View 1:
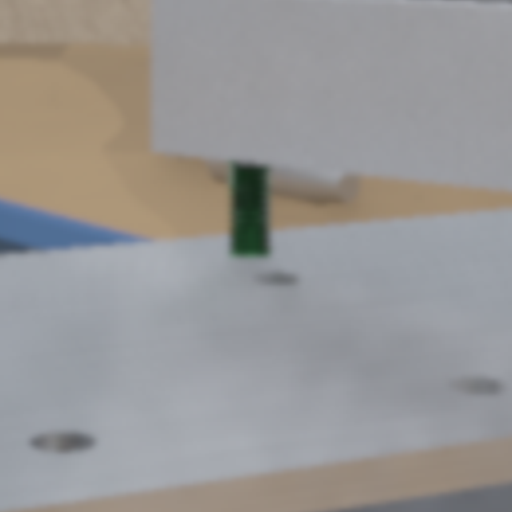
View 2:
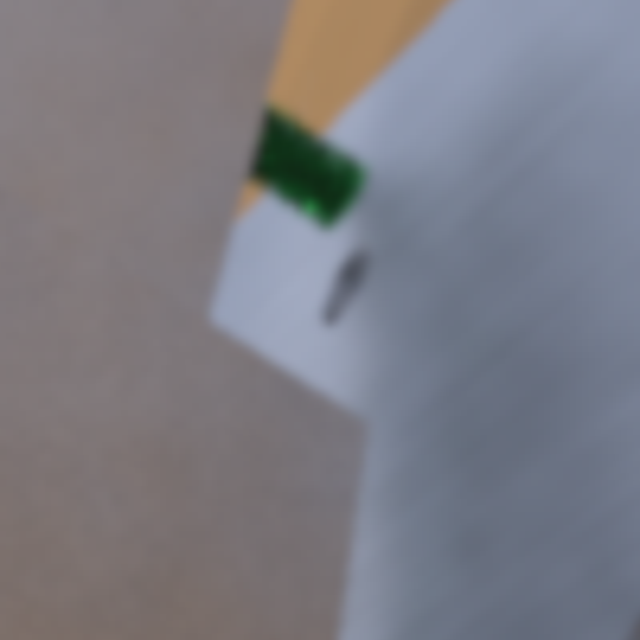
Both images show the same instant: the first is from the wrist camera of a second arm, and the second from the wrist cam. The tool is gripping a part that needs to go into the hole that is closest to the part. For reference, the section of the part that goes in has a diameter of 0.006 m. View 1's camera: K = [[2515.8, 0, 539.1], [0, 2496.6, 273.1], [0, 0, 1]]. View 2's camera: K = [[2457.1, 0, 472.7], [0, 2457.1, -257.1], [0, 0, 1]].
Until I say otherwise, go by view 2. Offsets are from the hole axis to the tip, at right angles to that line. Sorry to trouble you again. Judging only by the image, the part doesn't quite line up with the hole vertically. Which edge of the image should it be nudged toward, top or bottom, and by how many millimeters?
Bottom, 5.3 mm

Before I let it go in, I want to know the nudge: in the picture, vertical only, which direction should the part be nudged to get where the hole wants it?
Down

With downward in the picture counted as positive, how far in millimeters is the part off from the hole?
-5.3 mm

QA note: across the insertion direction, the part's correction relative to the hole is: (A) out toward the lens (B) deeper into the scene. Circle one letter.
A

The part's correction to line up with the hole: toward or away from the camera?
Toward

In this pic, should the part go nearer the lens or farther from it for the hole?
Nearer

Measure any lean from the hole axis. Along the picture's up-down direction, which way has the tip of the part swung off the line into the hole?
Downward
